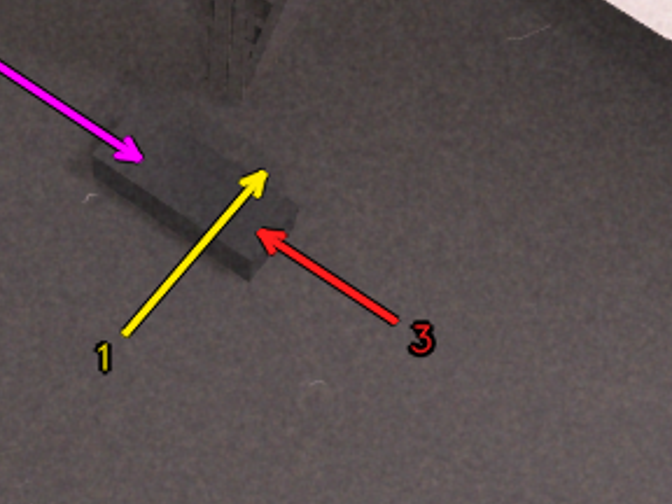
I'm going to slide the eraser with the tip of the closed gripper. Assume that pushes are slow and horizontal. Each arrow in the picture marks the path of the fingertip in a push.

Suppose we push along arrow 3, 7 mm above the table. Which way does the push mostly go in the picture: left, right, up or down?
left

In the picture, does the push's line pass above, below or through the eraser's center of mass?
Through it

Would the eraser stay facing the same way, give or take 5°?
Yes
